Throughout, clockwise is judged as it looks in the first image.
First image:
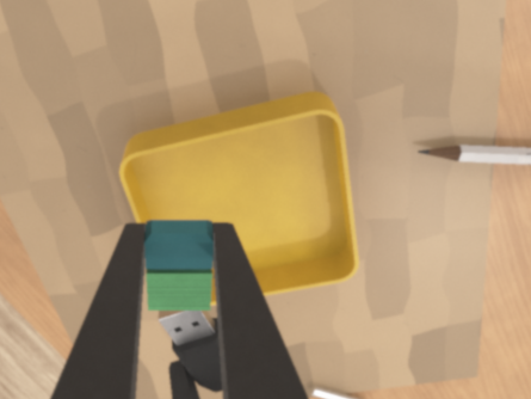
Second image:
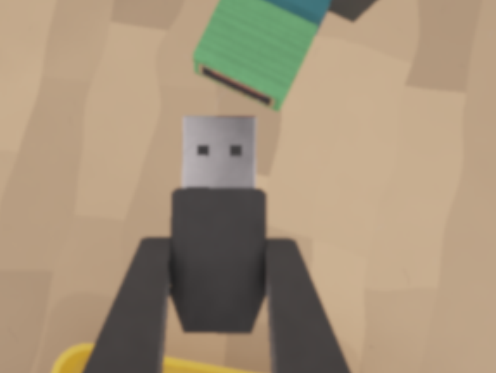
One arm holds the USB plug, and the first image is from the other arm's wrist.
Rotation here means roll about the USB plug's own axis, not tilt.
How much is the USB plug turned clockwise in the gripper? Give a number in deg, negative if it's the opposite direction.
0
